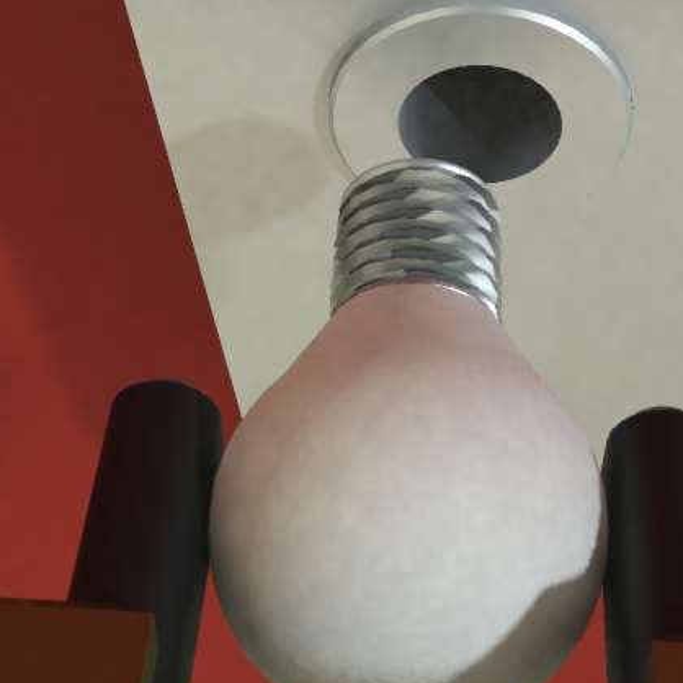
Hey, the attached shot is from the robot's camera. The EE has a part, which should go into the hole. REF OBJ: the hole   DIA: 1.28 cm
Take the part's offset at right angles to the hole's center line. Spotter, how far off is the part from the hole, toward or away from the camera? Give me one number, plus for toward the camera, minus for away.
+1.3 mm

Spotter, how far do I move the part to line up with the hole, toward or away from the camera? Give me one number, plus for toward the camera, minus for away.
-1.3 mm

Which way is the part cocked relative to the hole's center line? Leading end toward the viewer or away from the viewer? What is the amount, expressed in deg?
0 deg

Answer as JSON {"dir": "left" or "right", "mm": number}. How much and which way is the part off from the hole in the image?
{"dir": "left", "mm": 4.3}

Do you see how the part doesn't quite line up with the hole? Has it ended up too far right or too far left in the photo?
It's ended up too far left.
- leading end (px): (419, 210)
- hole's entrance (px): (479, 126)
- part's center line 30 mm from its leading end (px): (407, 578)
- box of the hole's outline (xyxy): [397, 65, 561, 183]
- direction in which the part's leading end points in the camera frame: [0.02, -0.73, 0.68]
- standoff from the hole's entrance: 10.4 mm
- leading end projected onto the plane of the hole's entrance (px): (425, 112)
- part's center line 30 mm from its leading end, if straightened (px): (396, 578)
